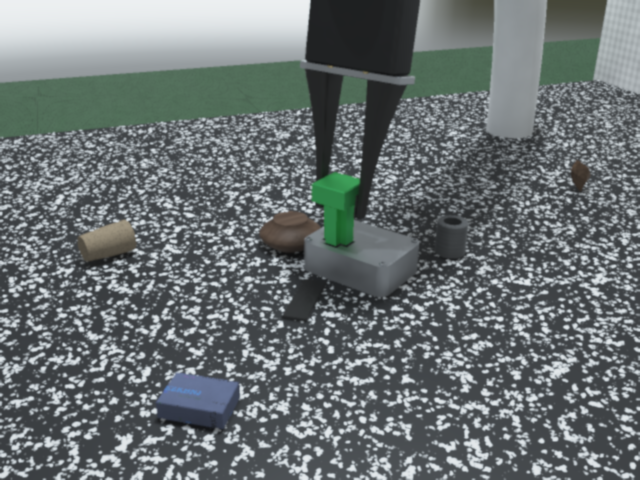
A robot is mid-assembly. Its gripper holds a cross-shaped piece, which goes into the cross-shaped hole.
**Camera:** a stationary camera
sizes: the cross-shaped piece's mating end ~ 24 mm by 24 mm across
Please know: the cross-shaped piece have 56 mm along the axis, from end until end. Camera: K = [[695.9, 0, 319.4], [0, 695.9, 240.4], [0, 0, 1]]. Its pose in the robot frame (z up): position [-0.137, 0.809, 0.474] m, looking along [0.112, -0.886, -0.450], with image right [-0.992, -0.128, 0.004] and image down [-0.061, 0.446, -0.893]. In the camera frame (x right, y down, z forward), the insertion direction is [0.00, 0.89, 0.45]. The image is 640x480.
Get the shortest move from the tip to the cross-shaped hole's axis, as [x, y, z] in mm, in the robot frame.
[-0.2, 0.2, 0.0]
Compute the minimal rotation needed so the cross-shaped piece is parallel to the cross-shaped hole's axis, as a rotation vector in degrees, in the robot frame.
[0, 0, 0]
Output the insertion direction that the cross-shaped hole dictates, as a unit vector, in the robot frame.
[0.00, 0.00, -1.00]
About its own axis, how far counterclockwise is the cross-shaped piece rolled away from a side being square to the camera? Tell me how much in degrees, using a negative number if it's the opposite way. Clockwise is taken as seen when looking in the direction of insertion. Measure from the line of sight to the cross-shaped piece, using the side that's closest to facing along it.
-35
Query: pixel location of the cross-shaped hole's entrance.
(338, 240)
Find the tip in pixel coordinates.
(338, 240)
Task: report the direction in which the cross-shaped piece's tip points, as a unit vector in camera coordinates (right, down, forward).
[0.00, 0.89, 0.46]
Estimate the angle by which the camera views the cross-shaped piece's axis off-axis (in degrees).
63
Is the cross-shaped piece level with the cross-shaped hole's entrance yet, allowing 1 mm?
yes
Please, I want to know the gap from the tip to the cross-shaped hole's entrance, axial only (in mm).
0
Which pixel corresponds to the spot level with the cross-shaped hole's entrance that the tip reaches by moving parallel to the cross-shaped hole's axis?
(338, 240)
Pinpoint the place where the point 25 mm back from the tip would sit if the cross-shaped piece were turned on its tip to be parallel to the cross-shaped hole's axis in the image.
(339, 214)
